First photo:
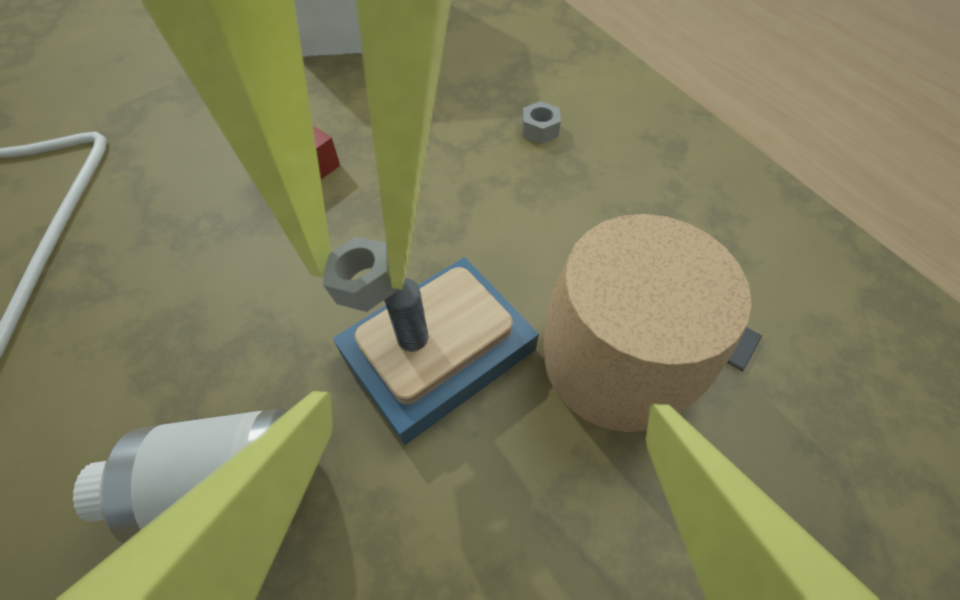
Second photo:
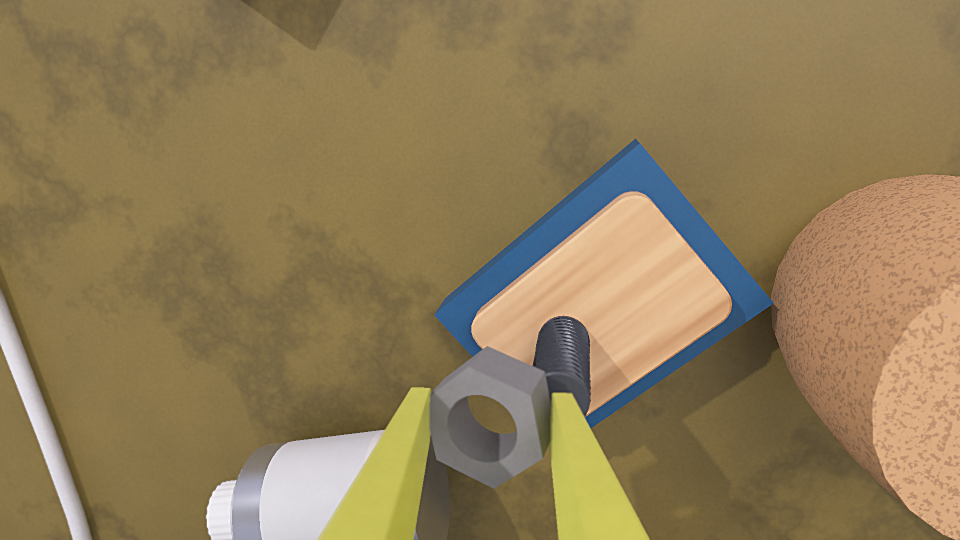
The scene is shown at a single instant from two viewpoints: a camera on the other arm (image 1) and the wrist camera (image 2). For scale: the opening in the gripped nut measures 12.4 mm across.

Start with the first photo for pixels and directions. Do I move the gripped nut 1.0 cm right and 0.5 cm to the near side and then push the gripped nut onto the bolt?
Not yet. Swing the gripped nut's rear end 8° right and 5° to the near side, pivoting on its leading end. Then make that move, and guide it straight on.
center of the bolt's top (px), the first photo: (401,292)
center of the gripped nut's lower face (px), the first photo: (367,284)
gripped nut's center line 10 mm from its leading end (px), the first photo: (355,263)
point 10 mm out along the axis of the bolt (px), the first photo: (396,273)
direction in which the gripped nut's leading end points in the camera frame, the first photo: [0.17, 0.57, 0.80]
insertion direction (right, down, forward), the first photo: [0.01, 0.54, 0.84]
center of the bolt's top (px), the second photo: (558,401)
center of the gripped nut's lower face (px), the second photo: (499,402)
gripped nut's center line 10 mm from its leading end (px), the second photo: (482,428)
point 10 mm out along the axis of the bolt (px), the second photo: (555,429)
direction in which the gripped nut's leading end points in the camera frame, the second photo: [0.32, -0.24, 0.92]
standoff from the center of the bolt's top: 0.3 cm
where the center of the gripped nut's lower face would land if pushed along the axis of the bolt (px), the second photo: (501,395)
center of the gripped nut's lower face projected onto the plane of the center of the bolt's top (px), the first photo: (368,289)
